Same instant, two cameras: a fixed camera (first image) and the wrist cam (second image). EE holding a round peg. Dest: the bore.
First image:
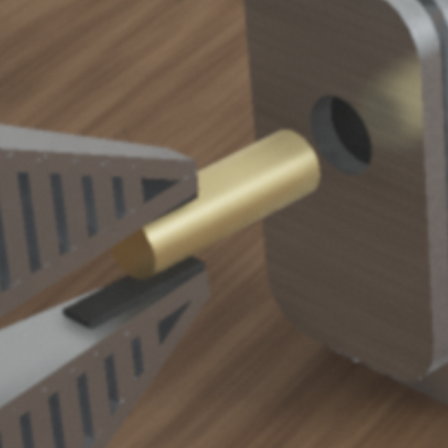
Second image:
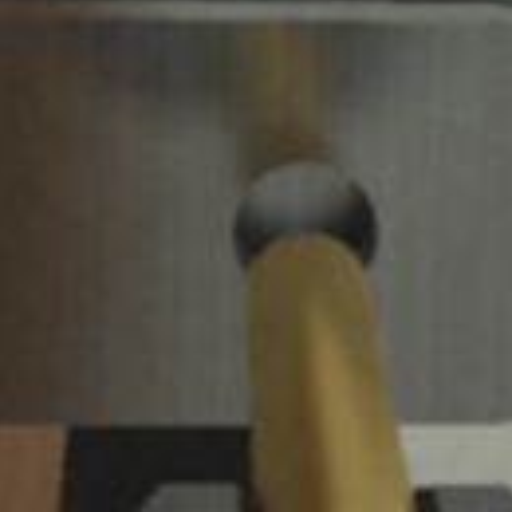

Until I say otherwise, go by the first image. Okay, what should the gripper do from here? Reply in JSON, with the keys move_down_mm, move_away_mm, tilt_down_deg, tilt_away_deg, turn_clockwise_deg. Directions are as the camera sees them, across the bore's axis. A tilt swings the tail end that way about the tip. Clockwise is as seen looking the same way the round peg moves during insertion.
{"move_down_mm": -0.5, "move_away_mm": -0.7, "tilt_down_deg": 0, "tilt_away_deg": 0, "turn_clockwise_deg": 0}
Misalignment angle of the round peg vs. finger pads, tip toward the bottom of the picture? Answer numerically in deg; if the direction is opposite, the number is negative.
0
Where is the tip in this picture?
(294, 161)
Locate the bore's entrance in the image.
(340, 135)
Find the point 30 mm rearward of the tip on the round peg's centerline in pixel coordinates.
(152, 234)
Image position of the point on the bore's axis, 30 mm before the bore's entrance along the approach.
(202, 205)
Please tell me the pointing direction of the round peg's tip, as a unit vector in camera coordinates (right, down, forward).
[0.60, -0.39, 0.70]
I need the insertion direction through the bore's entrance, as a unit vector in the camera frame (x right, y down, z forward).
[0.60, -0.39, 0.70]
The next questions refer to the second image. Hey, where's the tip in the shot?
(306, 294)
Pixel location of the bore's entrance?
(305, 234)
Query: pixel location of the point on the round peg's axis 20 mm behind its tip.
(328, 460)
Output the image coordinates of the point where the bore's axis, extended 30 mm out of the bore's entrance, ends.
(338, 460)
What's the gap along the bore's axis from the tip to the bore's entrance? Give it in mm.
10 mm
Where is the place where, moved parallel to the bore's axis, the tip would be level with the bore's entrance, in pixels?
(297, 231)
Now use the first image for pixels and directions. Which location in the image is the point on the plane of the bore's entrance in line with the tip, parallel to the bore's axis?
(339, 139)
